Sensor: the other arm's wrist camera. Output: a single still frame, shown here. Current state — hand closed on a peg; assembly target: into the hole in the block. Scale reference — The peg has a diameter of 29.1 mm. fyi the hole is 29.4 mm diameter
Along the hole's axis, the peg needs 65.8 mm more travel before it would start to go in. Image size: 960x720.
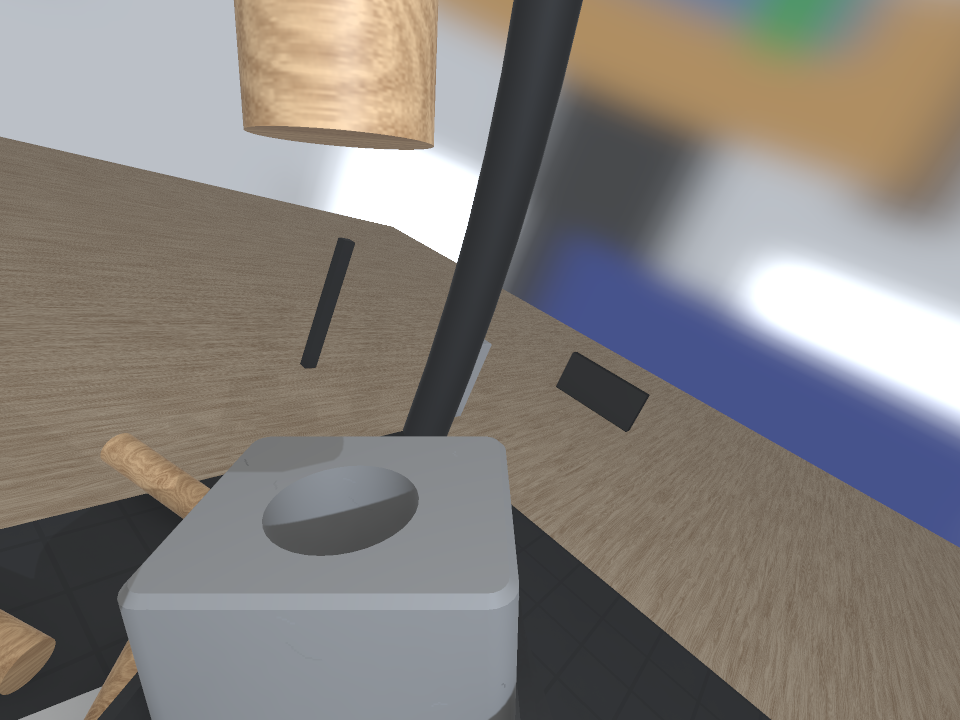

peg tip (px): (343, 139)
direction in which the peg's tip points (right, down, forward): [-0.06, 0.95, 0.31]
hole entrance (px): (343, 504)
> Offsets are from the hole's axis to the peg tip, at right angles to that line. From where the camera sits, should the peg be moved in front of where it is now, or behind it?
in front
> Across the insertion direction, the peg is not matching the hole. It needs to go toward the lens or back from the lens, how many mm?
Toward the lens, 2.2 mm.
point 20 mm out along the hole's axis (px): (333, 410)
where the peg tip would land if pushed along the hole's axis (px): (371, 493)
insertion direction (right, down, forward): [0.00, 0.95, 0.32]
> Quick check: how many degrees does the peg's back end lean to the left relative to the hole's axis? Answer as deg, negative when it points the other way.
-3.6
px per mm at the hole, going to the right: 5.4
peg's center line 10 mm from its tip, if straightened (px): (337, 69)
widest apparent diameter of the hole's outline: 158 px
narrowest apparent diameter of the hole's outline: 86 px
